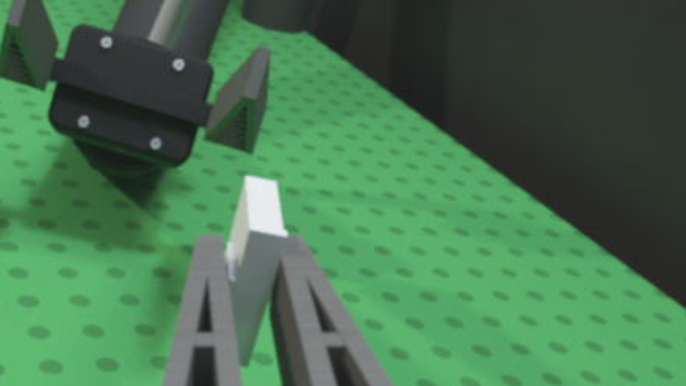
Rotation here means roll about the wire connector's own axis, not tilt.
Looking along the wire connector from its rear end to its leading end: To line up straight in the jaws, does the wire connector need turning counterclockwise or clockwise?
Counterclockwise
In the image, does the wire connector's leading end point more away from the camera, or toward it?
Away
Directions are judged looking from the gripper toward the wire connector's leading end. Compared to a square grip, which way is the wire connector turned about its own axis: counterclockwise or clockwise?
Clockwise
